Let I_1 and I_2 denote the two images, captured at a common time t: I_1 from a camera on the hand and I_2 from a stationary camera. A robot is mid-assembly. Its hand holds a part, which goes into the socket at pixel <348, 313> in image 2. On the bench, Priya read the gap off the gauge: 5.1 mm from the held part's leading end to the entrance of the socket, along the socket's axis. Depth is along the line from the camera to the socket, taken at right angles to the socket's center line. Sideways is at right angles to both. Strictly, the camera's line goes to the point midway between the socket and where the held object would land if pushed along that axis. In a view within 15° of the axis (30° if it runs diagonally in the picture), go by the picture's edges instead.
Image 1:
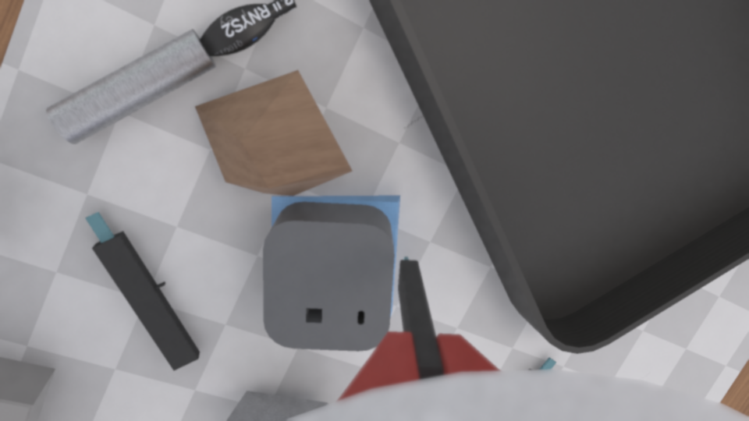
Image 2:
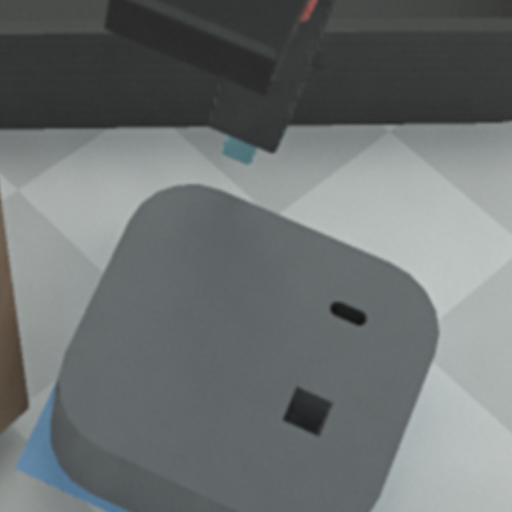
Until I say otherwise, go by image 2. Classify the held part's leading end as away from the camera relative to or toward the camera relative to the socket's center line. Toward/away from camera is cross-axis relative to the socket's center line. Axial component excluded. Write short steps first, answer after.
Image 2: leading end at [237, 155], socket at [348, 313]
Image 1: leading end at [405, 263], socket at [361, 317]
Let g be the gap along the axis, d the offset away from image 2's camera, and s the offset to the right in image 2
s ≈ -20.8 mm
In image 2 it looks 10.8 mm out along the axis: 0.41 g + 0.91 d + 0.1 s = 10.8
In image 1 it looks -15.6 mm out along the axis: 0.48 g + 0.02 d + 0.88 s = -15.6
Solving: g = 5.1 mm, d = 11.8 mm
Answer: away
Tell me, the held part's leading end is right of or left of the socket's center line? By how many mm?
left, 20.8 mm
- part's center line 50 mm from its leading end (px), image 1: [423, 363]
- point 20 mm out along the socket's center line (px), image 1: [359, 354]
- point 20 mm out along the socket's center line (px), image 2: [383, 252]
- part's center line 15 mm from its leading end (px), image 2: [255, 101]
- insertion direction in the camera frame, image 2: [-0.01, 0.43, 0.90]
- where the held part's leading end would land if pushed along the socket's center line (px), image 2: [231, 172]
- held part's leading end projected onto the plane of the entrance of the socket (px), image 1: [404, 256]
